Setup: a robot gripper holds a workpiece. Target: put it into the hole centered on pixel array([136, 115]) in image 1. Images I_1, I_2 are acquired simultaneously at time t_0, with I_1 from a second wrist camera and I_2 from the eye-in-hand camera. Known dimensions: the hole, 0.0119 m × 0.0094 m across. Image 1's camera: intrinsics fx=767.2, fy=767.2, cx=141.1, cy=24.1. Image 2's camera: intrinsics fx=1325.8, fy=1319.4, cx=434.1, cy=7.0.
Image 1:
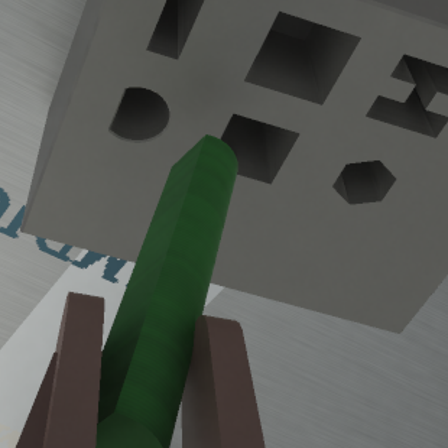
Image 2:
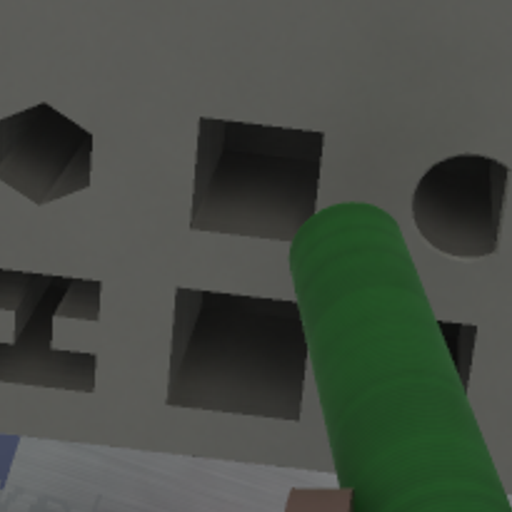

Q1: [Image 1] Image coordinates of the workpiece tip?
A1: (203, 163)

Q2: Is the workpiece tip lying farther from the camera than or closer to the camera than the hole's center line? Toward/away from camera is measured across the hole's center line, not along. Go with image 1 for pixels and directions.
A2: farther

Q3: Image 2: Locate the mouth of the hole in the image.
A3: (468, 208)

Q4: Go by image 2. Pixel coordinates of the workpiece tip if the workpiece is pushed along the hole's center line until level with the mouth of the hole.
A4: (355, 210)

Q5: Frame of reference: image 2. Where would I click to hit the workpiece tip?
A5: (347, 254)

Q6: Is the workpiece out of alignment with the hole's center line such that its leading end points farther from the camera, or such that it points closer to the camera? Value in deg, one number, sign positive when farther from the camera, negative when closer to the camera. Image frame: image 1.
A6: 5

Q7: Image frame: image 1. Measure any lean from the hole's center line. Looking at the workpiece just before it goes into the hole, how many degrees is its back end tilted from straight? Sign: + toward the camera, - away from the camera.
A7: +5°

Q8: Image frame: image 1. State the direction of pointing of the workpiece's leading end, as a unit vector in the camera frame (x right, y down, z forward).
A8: [0.25, -0.42, 0.87]

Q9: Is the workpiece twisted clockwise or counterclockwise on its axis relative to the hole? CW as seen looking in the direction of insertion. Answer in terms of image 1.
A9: clockwise

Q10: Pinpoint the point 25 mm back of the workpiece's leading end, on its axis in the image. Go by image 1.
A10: (171, 266)

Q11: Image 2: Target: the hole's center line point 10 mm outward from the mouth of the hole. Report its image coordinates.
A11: (469, 252)

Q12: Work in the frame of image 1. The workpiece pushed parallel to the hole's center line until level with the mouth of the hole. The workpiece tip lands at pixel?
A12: (202, 126)

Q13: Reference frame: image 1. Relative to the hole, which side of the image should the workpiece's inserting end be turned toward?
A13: Left

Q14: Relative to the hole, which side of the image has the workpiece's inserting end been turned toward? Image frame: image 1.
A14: Right

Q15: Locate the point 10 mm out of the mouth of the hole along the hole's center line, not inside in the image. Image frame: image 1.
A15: (133, 151)

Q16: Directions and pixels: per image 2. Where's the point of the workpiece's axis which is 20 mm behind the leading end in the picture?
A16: (384, 372)

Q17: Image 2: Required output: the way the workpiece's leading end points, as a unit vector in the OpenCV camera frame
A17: [-0.21, -0.32, 0.92]

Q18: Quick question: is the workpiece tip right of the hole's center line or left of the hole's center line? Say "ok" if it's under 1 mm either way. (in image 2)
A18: left

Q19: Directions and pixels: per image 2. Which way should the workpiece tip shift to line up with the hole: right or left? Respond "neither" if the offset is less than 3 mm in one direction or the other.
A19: right
